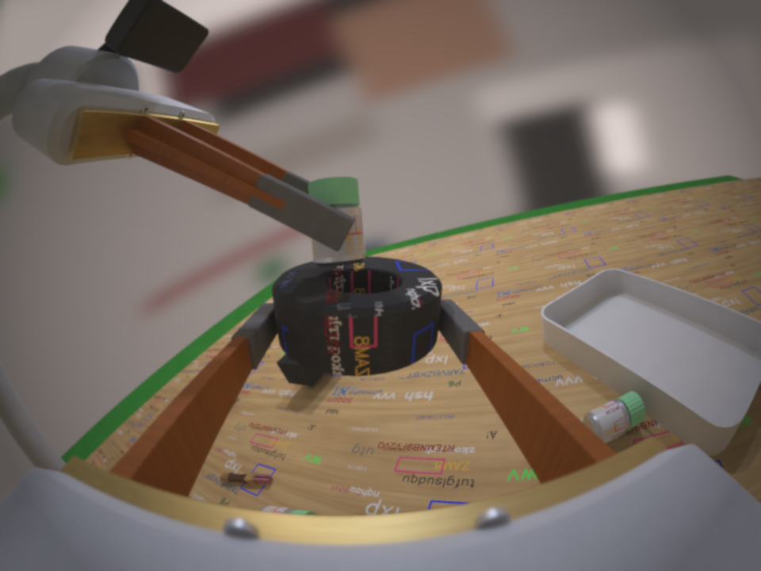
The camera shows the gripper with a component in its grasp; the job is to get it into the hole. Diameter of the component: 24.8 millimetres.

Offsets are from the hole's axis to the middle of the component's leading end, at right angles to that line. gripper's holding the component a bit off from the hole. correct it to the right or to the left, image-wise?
to the right
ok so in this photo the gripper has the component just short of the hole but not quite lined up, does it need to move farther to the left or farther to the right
farther to the right
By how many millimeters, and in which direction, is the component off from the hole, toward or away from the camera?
9 mm away from the camera
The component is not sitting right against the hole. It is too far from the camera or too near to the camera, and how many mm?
Too far from the camera, by 9 mm.
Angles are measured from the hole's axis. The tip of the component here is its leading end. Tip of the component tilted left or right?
Right
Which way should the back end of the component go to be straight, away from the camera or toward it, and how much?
Toward the camera, 10 degrees.
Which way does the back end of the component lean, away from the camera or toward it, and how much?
Away from the camera, 10 degrees.
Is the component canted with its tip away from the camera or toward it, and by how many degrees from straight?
Tip toward the camera, 10°
